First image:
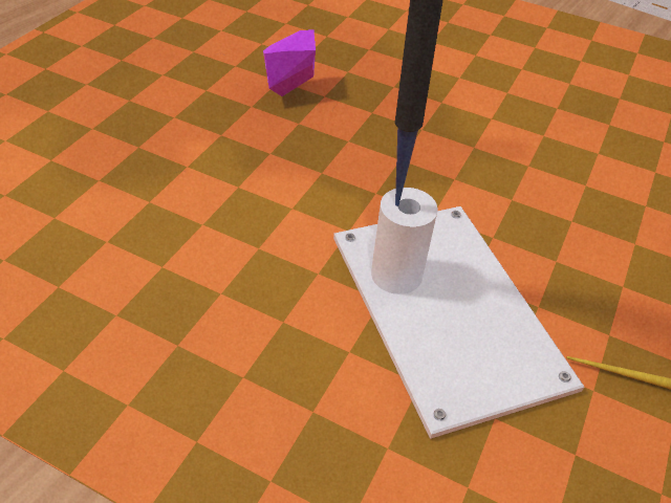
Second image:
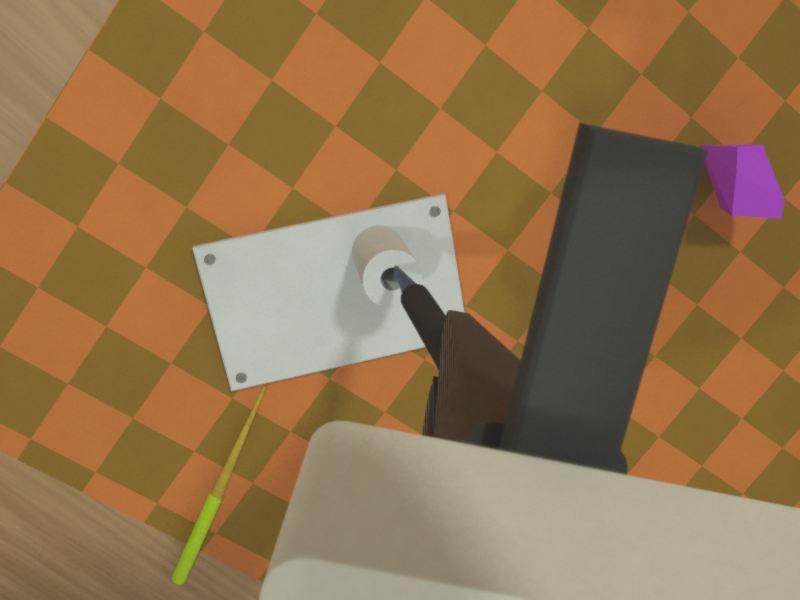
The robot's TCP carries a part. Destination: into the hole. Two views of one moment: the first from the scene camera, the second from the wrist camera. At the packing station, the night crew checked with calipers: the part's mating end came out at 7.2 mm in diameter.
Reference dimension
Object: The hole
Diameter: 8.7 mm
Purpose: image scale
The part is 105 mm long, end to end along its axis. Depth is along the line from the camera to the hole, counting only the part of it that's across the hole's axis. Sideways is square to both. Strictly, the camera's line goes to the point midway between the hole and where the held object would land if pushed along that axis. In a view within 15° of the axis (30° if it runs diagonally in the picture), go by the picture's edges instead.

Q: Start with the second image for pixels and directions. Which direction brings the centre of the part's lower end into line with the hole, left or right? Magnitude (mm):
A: Left, 3.0 mm
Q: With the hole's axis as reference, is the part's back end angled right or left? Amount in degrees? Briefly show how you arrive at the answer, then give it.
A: Tip at (395, 267)
50 mm back along its center line: (423, 311)
If it were straight, that would be at (421, 312)
The difference has a component of 3.0 px right
At about 3.35 px/mm, that's 3.0 / 3.35 = 0.9 mm
Its back end leans asin(0.9 / 50) = 1° that way, so its tip points left
Final answer: Right, 1°
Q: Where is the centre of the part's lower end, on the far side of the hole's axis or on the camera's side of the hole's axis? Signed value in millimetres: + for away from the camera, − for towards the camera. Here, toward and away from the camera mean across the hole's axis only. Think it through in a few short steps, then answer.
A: The second image: tip at (395, 267), hole at (392, 279)
The first image: tip at (397, 204), hole at (409, 206)
Let g be the gap along the axis, d the offset away from the second image's camera, and s the offset to the right in the second image
s ≈ 3.0 mm
In the second image it looks -3.2 mm out along the axis: 0.32 g + 0.95 d - 0.01 s = -3.2
In the first image it looks -0.2 mm out along the axis: 0.74 g + 0.49 d + 0.46 s = -0.2
Solving: g = 0.1 mm, d = -3.4 mm
Final answer: -3.4
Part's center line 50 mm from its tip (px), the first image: (413, 89)
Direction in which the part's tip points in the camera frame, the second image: [-0.17, -0.30, 0.94]
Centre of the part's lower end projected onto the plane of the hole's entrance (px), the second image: (395, 267)
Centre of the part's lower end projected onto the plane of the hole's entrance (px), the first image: (397, 205)
